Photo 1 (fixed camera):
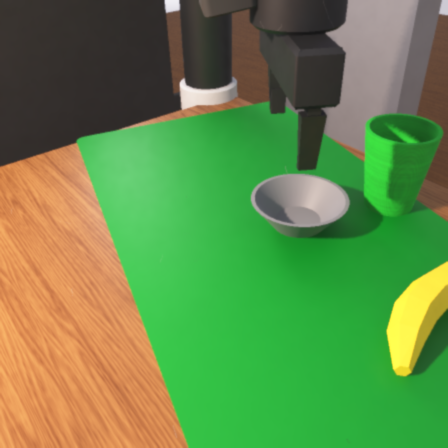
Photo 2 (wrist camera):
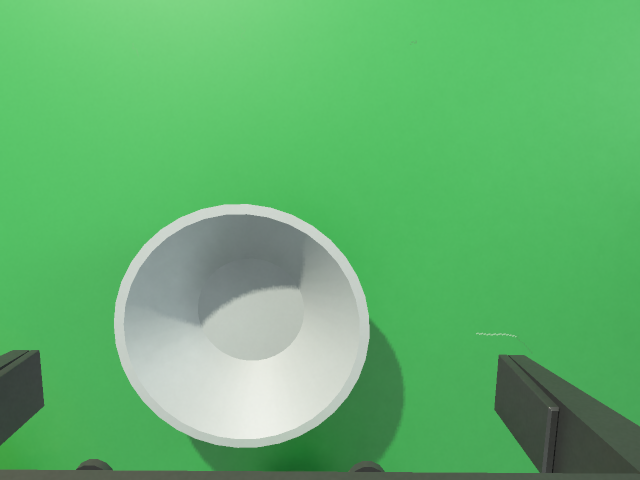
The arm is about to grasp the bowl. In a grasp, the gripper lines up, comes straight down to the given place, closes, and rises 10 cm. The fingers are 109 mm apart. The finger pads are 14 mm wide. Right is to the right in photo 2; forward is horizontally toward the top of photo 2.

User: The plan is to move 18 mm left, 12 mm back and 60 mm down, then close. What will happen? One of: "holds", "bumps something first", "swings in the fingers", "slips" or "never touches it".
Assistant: holds
